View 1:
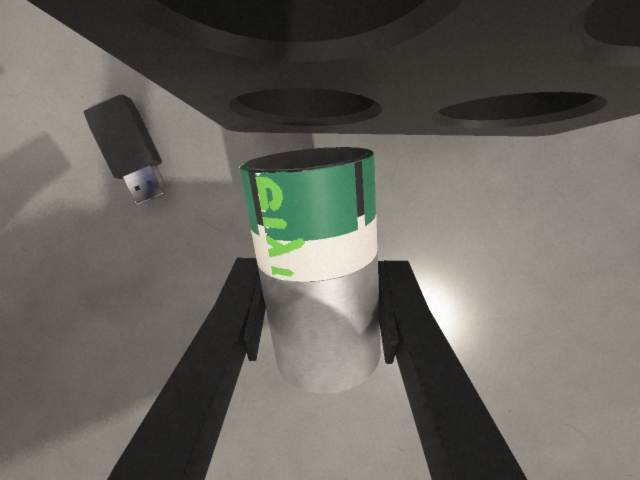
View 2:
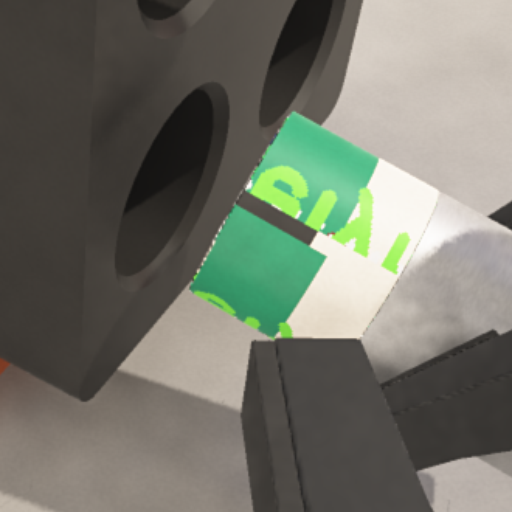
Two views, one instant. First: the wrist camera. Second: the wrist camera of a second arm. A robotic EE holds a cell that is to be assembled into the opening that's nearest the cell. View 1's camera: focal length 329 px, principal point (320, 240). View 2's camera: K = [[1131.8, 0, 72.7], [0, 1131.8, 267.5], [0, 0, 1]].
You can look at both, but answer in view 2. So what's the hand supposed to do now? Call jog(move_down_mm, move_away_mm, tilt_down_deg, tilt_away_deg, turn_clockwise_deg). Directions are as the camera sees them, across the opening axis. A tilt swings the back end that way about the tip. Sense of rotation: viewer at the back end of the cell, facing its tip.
jog(2.3, 1.8, -6, -14, 0)
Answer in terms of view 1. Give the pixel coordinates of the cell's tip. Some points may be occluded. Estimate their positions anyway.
(306, 156)
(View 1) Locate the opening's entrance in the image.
(306, 111)
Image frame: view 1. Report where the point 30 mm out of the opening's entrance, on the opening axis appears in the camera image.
(305, 230)
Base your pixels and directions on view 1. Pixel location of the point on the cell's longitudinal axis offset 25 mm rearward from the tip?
(316, 249)
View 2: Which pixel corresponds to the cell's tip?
(238, 201)
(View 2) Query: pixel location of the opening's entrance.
(174, 189)
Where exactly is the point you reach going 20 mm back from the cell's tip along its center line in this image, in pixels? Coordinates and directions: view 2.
(349, 263)
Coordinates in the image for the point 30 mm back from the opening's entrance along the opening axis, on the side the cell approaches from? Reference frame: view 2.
(341, 261)
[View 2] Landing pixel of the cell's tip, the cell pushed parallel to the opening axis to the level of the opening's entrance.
(177, 174)
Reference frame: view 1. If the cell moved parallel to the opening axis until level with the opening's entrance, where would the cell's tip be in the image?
(306, 108)
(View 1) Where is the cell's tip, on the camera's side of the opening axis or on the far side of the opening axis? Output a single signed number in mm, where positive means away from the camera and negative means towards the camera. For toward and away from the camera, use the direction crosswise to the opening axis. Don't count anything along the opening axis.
-3.0
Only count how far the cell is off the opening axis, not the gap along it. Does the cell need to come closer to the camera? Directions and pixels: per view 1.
No.
